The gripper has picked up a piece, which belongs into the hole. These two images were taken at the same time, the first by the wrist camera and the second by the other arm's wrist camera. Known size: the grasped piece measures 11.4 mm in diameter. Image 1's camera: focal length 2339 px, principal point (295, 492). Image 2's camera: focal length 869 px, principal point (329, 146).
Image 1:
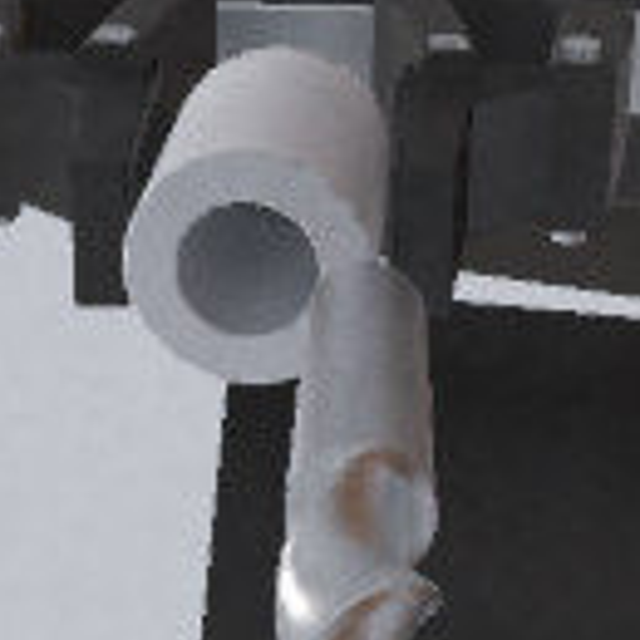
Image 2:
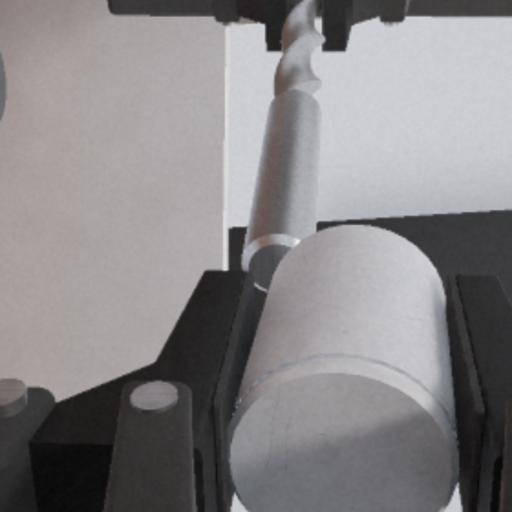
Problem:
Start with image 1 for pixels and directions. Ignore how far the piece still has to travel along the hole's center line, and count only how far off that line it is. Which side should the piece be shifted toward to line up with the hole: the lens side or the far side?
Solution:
the far side

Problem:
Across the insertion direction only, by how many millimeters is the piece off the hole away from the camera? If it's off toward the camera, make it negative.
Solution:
-2.9 mm

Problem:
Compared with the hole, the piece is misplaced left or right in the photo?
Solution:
Right

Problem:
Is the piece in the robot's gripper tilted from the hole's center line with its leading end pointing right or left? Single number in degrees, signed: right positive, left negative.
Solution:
-2

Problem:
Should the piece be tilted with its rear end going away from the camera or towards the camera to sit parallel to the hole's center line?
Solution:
Away

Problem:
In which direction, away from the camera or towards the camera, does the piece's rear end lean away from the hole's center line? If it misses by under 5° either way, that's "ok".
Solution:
Towards
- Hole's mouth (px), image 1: (247, 271)
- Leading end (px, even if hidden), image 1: (366, 314)
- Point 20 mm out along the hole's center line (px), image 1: (220, 354)
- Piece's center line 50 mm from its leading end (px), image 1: (361, 491)
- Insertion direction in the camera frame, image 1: [0.11, -0.47, 0.88]
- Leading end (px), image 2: (277, 268)
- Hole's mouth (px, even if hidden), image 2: (356, 303)
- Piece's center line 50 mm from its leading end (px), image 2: (293, 125)
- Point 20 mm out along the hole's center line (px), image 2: (362, 242)
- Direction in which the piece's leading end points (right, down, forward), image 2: [-0.01, 0.47, -0.88]
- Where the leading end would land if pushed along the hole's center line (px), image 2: (268, 299)
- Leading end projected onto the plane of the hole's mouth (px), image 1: (373, 276)
